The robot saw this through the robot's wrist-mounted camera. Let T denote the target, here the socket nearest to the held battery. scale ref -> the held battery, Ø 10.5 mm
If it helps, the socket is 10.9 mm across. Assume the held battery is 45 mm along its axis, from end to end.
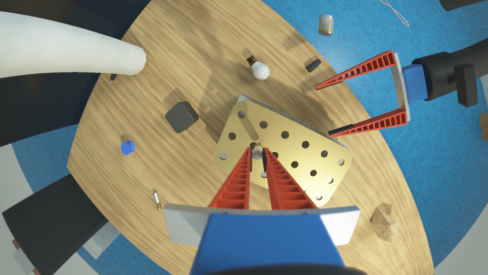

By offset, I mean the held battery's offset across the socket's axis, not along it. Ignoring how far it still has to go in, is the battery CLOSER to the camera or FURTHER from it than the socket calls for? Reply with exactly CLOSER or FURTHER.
CLOSER

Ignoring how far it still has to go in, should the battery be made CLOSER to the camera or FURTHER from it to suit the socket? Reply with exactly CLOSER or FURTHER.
FURTHER

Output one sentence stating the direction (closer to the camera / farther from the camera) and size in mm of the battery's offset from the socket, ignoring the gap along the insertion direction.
The battery is 3.1 mm closer to the camera.

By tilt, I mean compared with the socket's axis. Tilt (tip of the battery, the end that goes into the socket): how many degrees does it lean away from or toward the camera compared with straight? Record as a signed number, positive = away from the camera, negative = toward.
5°

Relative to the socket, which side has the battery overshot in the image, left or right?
Right
